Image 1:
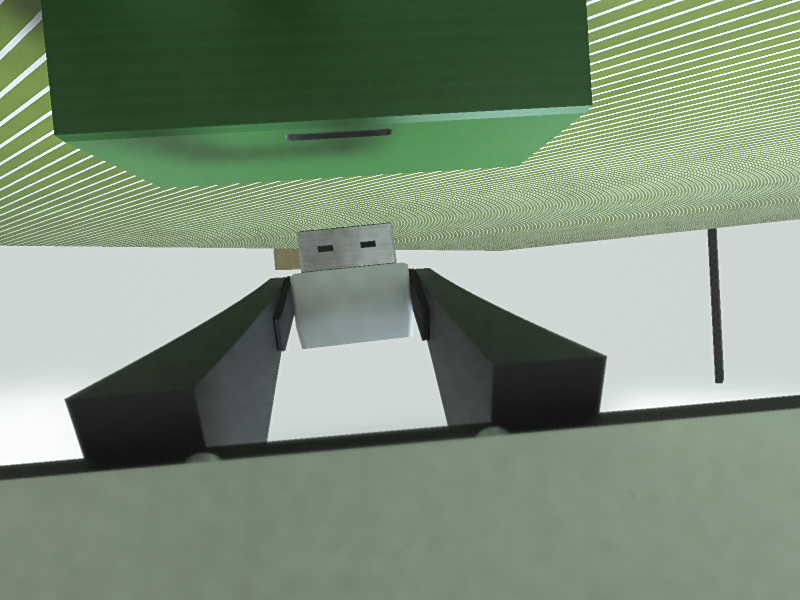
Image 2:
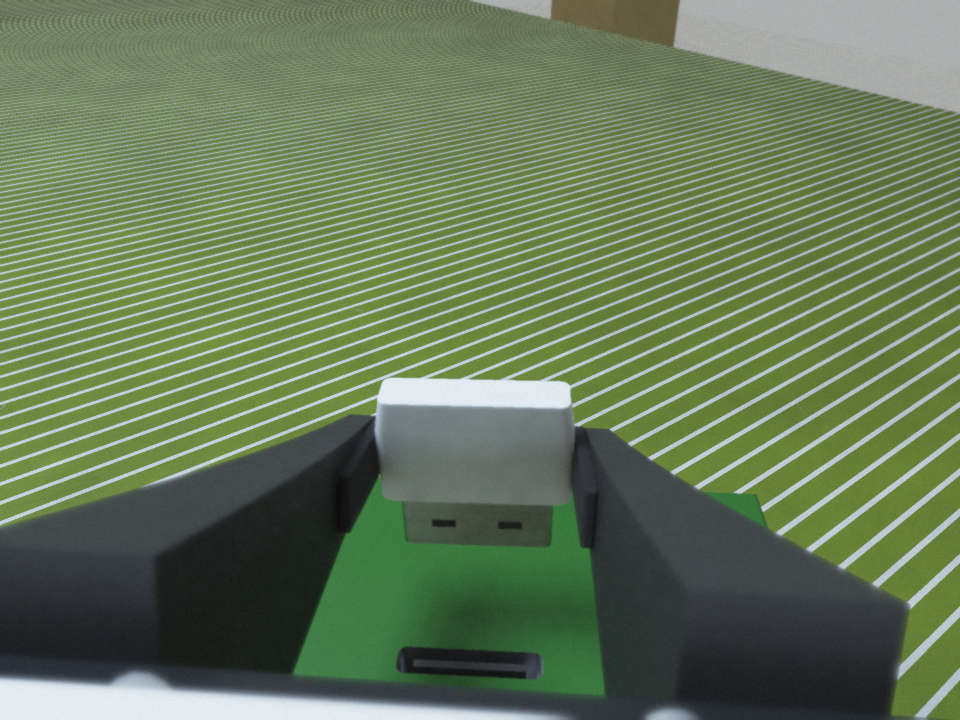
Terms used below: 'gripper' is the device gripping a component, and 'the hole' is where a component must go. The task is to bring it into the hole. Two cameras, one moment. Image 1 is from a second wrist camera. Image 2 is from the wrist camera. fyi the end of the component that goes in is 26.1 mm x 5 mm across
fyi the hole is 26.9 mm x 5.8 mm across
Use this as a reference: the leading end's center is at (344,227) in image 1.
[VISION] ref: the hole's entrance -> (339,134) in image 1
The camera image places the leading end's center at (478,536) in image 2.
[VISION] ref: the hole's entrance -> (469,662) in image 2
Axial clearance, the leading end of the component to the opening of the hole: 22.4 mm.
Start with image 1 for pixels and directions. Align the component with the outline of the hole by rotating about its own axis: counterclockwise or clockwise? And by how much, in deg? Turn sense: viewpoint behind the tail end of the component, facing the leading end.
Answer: 1° counterclockwise
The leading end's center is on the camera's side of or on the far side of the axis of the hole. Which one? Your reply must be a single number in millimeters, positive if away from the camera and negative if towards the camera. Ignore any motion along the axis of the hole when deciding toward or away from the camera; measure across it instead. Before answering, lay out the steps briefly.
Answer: Image 1: leading end at (344,227), hole at (339,134)
Image 2: leading end at (478,536), hole at (469,662)
Let g be the gap along the axis, d the offset away from image 1's camera, and s the offset to the right in image 1
s ≈ -0.5 mm
In image 1 it looks 24.2 mm out along the axis: 0.96 g + 0.28 d = 24.2
In image 2 it looks 21.3 mm out along the axis: 0.6 g + 0.8 d + 0.07 s = 21.3
Solving: g = 22.3 mm, d = 9.9 mm
Answer: 9.9
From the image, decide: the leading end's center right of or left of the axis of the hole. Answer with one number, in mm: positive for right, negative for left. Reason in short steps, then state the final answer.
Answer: Leading end at (344,227), hole at (339,134)
Gap along the axis ≈ 22.4 mm
Pushed straight in, it lands at (338,145)
Its miss has a component of 1.9 px left
Scale that way ≈ 3.82 px/mm
Offset = 1.9 / 3.82 = 0.5 mm
Answer: -0.5
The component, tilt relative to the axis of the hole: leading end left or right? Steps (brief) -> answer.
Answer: Leading end at (344,227)
30 mm back along its center line: (357,336)
If it were straight, that would be at (353,336)
The difference has a component of 3.4 px right
At about 3.63 px/mm, that's 3.4 / 3.63 = 0.9 mm
Its tail end leans asin(0.9 / 30) = 2° that way, so its leading end points left
Answer: Left
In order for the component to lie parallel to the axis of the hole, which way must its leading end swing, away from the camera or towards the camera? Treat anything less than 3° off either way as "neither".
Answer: neither
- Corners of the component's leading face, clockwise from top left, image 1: (295,231), (392,222), (391,224), (298,233)
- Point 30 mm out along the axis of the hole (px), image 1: (348,253)
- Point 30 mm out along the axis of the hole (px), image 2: (470,545)
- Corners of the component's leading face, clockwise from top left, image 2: (408,523), (551,528), (551,548), (404,543)
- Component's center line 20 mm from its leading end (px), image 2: (476,449)
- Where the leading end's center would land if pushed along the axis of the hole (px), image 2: (477,619)
